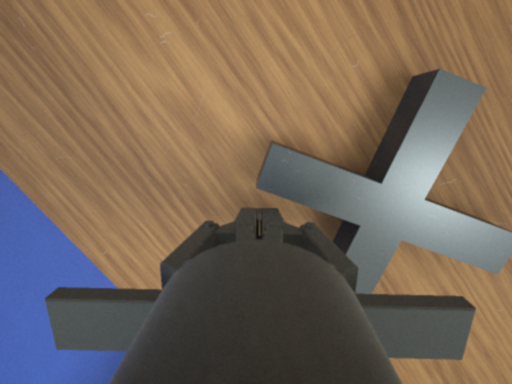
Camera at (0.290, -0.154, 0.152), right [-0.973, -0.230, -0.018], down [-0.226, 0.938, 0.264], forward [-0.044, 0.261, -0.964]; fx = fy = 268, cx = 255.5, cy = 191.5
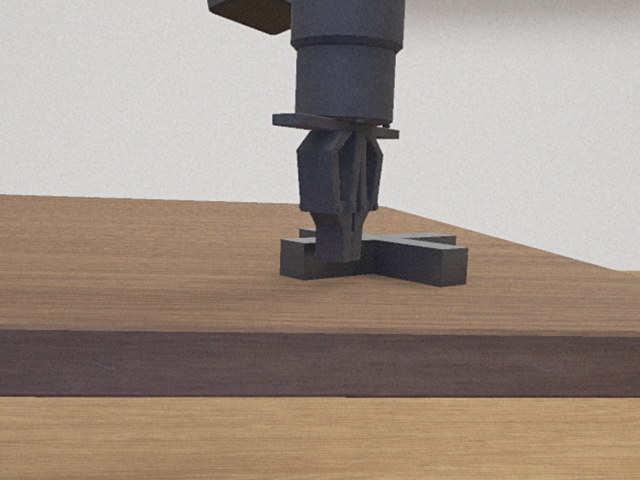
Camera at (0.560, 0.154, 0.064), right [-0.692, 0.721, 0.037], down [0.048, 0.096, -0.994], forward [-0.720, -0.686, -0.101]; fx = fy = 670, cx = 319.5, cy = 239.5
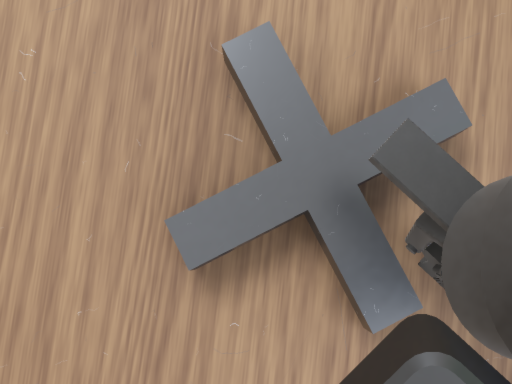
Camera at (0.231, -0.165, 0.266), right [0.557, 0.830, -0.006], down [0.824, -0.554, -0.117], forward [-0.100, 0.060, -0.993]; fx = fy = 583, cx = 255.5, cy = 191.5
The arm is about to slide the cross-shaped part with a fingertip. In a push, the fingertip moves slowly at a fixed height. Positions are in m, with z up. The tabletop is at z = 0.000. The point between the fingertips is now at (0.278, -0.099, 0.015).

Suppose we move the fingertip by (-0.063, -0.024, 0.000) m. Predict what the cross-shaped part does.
It slides along with almost no turn.

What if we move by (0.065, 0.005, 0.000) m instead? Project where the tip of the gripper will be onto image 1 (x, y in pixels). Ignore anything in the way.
(140, 205)
